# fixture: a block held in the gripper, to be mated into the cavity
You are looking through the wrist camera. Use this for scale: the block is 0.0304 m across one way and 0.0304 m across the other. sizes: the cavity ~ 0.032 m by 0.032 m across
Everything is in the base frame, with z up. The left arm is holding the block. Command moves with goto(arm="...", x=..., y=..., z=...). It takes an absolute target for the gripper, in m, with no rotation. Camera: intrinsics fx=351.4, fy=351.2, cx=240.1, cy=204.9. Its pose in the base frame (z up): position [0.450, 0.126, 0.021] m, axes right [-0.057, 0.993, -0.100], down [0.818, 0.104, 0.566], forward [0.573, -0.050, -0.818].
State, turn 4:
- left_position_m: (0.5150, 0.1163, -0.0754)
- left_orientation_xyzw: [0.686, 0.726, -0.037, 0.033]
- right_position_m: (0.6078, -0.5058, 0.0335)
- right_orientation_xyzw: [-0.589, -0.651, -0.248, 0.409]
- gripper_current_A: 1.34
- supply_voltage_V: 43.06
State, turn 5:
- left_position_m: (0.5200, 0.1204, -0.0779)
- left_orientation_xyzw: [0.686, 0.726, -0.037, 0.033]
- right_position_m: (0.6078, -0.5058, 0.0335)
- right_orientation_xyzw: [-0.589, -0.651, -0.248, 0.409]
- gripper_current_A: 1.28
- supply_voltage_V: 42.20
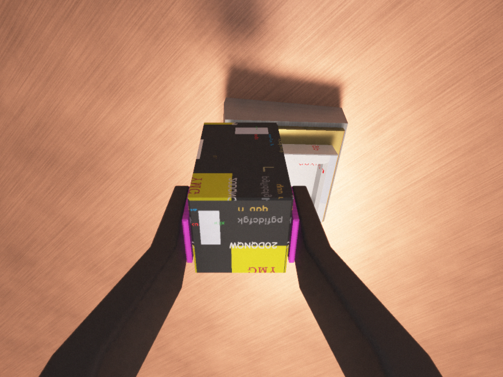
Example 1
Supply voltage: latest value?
42.20 V
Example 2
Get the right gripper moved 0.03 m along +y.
goto(arm="right", x=0.6078, y=-0.4758, z=0.0335)
